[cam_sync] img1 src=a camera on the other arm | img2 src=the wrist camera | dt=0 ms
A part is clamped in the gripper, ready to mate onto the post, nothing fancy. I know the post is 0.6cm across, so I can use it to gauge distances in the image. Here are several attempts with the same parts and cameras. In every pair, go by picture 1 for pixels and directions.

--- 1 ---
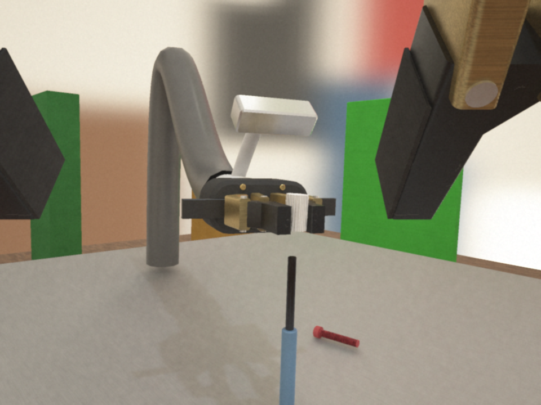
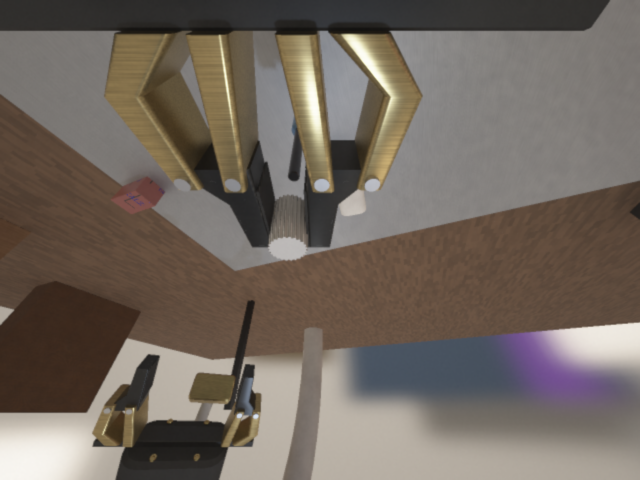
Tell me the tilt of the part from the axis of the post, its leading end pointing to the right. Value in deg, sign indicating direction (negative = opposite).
-2
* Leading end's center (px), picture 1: (295, 229)
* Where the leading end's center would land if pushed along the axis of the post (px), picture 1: (294, 257)

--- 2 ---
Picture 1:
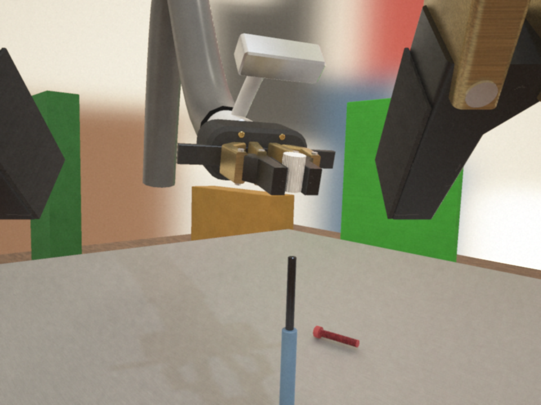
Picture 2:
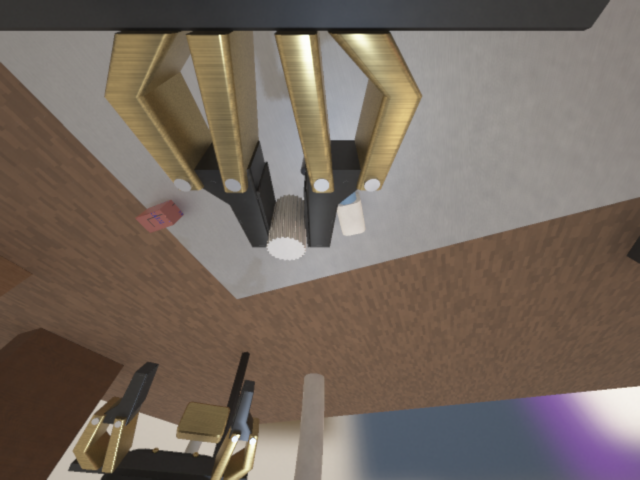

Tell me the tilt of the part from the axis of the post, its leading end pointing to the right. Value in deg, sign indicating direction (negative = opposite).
-6
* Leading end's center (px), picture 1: (289, 189)
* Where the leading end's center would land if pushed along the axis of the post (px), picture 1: (287, 257)

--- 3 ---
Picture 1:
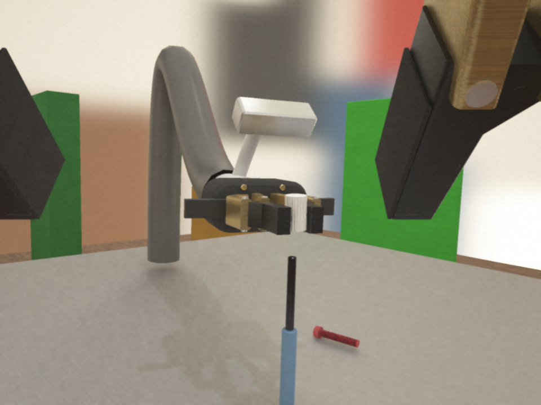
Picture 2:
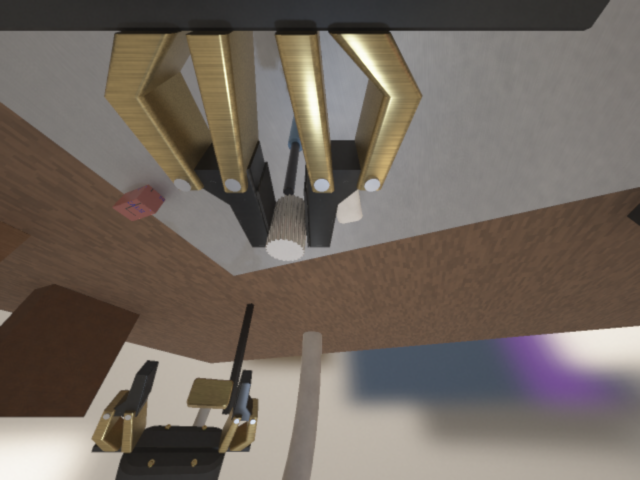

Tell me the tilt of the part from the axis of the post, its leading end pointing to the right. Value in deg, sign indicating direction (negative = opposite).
1
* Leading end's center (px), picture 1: (295, 229)
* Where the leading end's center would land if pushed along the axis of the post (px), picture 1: (294, 254)

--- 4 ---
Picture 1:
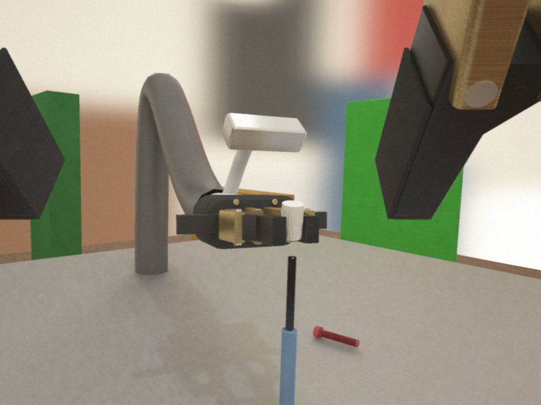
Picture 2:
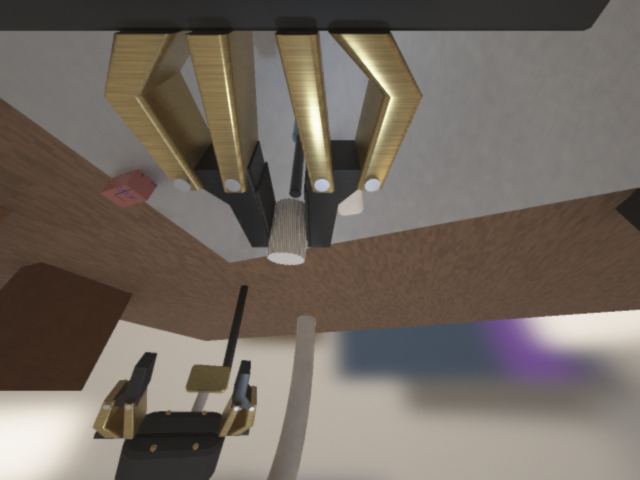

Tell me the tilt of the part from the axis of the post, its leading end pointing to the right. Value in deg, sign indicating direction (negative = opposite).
-2
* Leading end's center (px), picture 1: (290, 236)
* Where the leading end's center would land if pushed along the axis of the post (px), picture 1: (289, 255)
